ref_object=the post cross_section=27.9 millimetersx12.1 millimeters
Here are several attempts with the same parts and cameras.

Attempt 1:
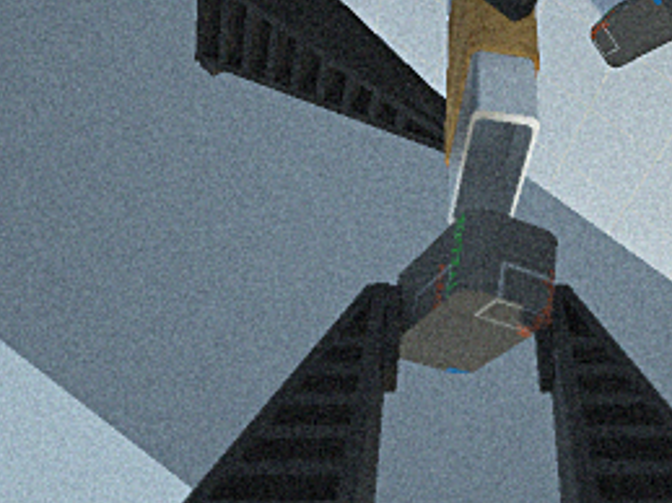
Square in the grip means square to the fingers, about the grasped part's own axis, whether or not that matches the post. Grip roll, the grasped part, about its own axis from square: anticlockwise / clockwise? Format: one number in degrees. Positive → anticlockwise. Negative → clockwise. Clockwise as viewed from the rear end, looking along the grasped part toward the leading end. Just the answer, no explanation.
-26
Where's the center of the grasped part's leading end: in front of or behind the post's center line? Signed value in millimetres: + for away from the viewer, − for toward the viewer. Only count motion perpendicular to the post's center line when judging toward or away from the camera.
-2
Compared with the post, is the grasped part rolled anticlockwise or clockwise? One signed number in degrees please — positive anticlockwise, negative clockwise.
-17
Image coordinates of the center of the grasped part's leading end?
(473, 259)
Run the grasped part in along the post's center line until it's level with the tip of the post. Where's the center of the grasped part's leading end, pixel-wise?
(473, 169)

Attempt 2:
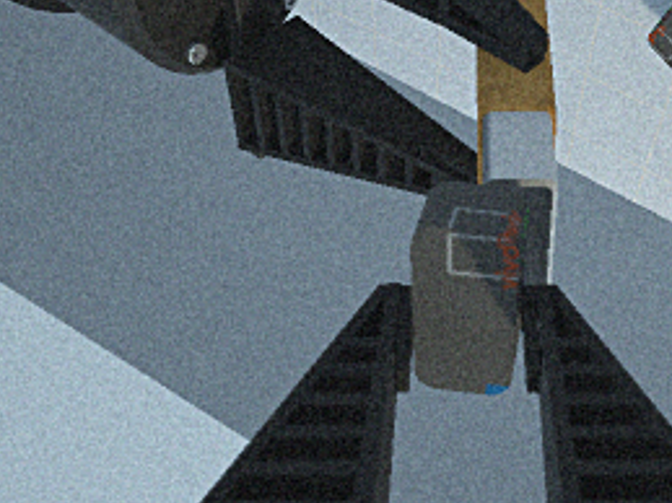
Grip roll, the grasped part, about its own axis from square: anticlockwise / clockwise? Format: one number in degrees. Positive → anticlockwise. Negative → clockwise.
-1
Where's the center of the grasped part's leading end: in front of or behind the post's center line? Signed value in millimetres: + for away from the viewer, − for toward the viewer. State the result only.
0
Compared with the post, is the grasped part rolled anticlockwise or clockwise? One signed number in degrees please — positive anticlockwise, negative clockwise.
-1
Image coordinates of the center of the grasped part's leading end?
(476, 266)
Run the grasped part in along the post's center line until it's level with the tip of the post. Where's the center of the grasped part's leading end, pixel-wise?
(476, 244)

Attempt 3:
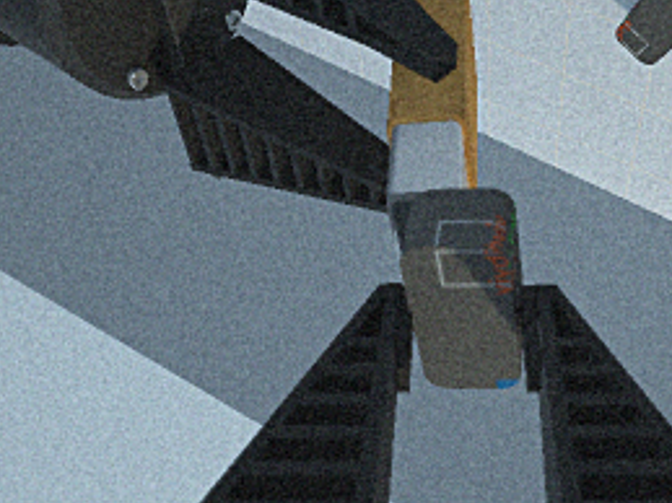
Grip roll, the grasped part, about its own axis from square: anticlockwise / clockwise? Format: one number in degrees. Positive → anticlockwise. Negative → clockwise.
7
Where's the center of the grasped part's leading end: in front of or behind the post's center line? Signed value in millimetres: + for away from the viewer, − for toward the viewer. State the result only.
-1
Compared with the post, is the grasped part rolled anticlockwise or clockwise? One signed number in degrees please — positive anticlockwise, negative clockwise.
2
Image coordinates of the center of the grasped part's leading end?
(472, 263)
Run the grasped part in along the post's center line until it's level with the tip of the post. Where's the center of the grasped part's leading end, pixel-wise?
(472, 252)

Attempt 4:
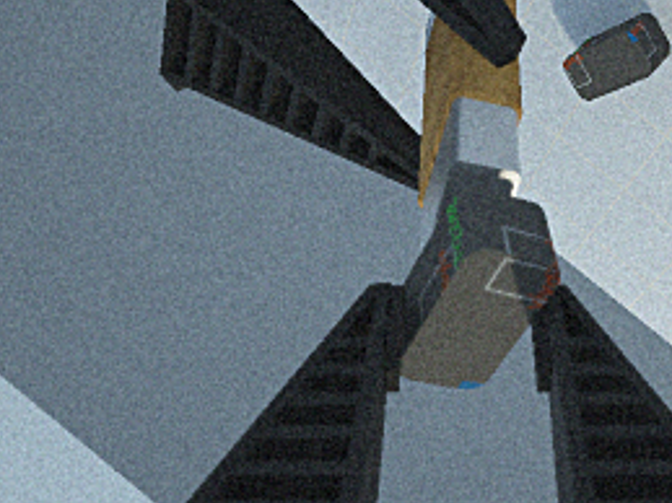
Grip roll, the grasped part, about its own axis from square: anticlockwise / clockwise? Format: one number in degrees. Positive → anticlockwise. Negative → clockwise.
-25
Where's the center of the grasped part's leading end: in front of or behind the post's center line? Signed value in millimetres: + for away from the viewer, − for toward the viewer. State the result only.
-3
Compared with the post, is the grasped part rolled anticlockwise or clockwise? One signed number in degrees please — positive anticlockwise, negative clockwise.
-10
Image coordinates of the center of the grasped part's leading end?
(465, 262)
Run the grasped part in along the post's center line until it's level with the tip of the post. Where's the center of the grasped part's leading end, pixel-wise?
(465, 215)

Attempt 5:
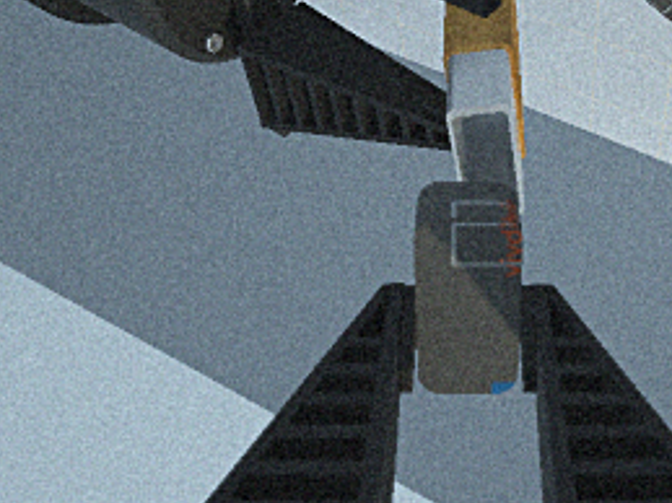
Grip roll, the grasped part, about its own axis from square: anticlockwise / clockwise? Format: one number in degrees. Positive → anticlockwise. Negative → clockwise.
0
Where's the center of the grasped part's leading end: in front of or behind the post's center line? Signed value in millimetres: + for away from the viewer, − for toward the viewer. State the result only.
-3
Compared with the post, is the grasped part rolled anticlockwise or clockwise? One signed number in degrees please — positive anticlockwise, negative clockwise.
-8
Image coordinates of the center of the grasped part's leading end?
(467, 269)
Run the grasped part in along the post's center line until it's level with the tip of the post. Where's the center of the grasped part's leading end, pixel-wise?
(468, 153)

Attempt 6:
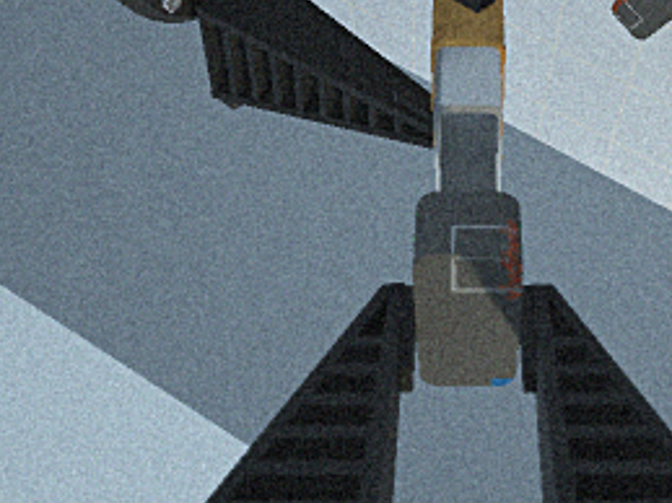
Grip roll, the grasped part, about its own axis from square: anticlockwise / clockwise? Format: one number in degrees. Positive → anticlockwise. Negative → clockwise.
0
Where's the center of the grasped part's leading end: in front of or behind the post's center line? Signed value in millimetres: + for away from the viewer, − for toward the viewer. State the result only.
0
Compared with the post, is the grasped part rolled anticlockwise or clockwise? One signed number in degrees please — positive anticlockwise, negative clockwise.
0
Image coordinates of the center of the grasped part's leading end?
(468, 262)
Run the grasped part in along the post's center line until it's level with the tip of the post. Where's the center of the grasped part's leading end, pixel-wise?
(468, 168)

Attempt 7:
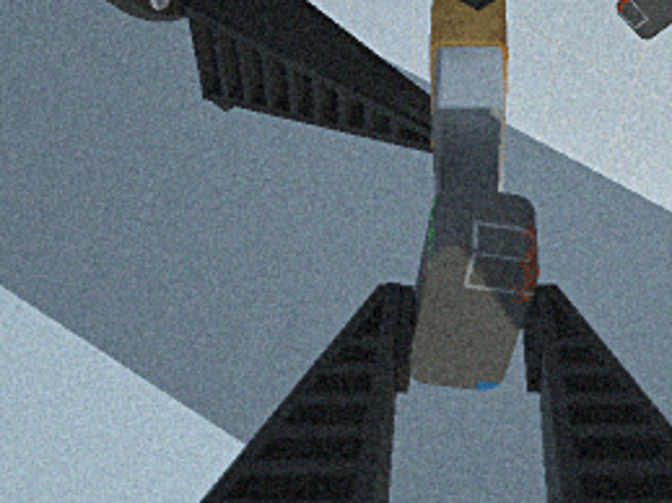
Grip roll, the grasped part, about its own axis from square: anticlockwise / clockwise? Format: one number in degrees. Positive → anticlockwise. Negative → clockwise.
-11
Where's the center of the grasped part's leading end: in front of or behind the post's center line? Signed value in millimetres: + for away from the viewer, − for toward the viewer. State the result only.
5
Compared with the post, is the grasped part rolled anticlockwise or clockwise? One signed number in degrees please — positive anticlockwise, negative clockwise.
-11
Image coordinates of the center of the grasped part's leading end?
(469, 263)
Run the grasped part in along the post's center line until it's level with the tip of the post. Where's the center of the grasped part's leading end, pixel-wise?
(469, 197)

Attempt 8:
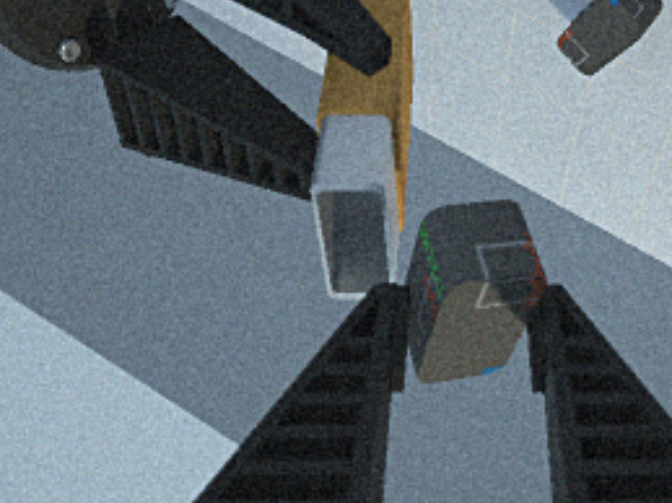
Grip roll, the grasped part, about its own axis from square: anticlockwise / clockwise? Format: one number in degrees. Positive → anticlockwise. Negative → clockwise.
-12
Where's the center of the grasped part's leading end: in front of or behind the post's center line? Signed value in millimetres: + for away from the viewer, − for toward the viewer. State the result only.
-4
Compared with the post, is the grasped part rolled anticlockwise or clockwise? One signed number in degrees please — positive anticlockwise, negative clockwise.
-10
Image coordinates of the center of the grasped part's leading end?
(455, 261)
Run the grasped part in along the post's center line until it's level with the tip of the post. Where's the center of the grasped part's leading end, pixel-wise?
(455, 235)
